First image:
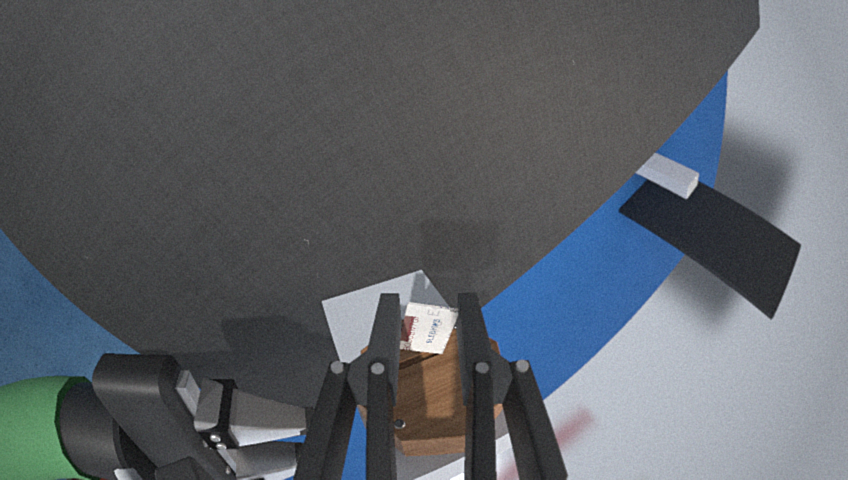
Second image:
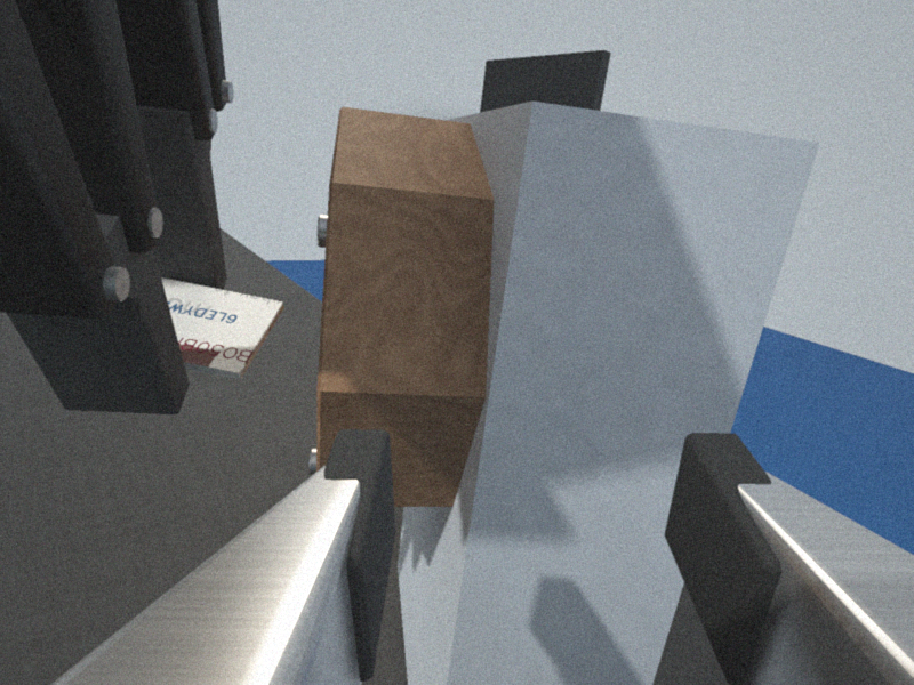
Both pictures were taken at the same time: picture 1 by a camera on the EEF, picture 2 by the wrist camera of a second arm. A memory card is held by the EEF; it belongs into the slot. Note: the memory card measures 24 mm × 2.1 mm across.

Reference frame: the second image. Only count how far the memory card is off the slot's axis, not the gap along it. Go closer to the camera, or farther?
Farther.
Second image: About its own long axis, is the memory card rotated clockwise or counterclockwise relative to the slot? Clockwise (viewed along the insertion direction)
clockwise
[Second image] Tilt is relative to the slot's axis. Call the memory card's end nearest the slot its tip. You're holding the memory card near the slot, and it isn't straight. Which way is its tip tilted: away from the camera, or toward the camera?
toward
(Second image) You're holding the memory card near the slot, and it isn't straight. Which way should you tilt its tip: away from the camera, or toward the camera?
away
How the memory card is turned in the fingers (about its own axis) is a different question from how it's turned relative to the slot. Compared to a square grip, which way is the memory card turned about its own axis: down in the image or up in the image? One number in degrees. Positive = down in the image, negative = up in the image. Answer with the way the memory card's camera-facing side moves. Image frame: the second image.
-1.3
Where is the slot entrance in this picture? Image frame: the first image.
(417, 358)
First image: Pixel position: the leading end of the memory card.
(419, 349)
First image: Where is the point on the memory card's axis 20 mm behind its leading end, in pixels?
(428, 324)
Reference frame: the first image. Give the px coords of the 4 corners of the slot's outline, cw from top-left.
(394, 364), (436, 347), (440, 353), (397, 370)
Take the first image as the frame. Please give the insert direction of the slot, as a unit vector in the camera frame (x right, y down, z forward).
[0.04, 0.83, 0.56]
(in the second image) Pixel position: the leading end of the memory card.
(263, 338)
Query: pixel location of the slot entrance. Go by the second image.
(328, 359)
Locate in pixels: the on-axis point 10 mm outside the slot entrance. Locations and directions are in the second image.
(282, 357)
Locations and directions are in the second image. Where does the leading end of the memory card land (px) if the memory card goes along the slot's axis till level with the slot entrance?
(328, 342)
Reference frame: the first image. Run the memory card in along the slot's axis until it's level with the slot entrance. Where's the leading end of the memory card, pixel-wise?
(420, 364)
